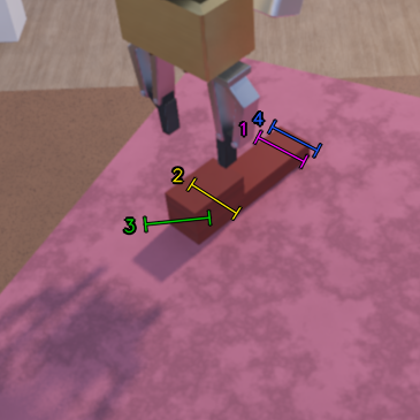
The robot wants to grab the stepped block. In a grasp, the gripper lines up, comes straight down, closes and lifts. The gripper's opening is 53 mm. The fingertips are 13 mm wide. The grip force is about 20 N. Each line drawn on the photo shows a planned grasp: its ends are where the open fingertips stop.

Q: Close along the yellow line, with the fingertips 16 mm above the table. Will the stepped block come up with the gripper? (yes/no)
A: yes
